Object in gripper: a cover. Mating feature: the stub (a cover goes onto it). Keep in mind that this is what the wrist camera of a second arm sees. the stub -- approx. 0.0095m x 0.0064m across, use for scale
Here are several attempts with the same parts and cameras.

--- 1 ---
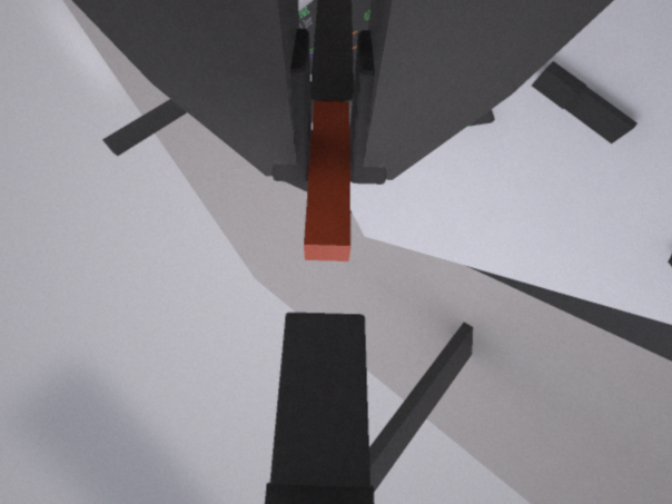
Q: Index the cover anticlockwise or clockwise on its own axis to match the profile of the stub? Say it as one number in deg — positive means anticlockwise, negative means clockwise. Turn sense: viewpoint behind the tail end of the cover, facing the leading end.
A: 0.0

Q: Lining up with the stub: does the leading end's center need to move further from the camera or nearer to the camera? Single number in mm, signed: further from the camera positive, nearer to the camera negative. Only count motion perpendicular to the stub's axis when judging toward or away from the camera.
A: 0

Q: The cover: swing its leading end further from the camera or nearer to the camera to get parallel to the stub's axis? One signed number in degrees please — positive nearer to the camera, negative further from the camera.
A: 0.0

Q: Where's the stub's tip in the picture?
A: (327, 253)

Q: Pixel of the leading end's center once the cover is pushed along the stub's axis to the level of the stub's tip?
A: (327, 253)

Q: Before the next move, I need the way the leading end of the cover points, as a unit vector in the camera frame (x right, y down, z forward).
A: [0.03, -0.84, 0.54]

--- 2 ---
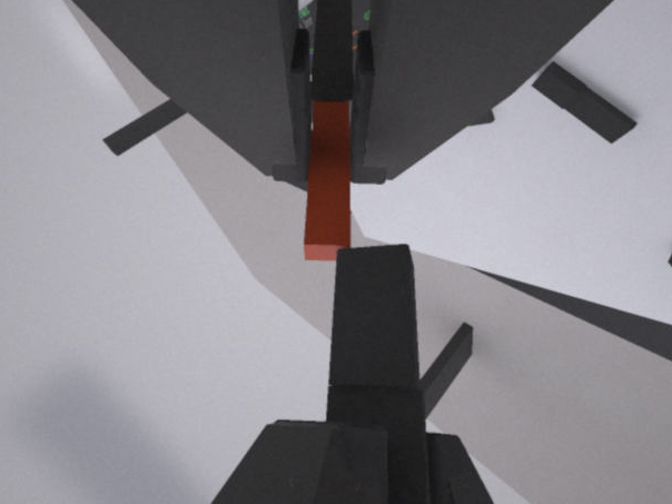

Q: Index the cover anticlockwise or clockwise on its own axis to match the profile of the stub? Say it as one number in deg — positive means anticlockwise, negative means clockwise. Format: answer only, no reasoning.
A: -18.0

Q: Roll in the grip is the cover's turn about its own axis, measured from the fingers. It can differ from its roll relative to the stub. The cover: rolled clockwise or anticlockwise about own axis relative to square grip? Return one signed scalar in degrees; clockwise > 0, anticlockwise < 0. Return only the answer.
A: 29.0

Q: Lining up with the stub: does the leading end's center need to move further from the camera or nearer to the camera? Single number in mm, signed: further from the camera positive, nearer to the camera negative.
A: 1

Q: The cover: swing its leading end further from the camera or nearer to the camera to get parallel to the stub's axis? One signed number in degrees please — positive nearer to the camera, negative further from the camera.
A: -3.3

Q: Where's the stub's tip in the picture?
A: (327, 253)

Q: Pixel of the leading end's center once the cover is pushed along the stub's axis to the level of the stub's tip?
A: (376, 250)

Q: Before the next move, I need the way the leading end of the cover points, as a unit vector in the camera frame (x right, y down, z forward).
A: [0.07, -0.87, 0.49]

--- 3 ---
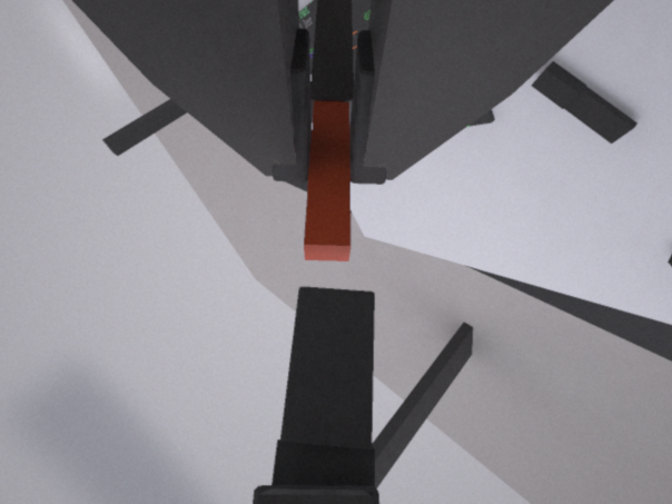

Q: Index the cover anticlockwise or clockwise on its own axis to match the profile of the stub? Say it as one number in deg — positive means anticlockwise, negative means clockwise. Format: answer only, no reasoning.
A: -1.2

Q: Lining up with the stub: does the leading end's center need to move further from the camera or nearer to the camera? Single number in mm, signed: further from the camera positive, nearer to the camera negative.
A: 0

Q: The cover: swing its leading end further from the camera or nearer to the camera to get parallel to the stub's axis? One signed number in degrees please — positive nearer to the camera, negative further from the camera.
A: -4.8

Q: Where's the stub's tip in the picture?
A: (327, 253)

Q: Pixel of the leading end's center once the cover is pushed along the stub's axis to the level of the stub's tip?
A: (336, 254)

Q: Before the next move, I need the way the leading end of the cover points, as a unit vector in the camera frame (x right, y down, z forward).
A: [0.08, -0.88, 0.46]

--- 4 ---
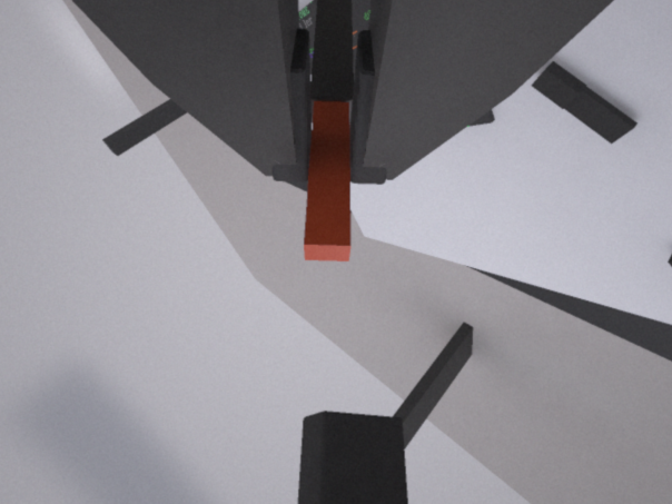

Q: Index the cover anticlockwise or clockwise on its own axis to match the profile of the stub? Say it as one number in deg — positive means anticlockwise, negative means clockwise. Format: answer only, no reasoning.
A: 19.7

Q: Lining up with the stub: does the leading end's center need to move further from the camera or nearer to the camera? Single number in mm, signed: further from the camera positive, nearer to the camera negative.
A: -3

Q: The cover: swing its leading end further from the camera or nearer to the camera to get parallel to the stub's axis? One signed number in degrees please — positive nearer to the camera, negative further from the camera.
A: 0.1

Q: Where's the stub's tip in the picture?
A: (327, 253)

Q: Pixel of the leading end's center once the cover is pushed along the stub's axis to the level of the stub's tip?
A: (349, 259)

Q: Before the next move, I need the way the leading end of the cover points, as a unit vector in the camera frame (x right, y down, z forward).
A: [0.04, -0.84, 0.54]
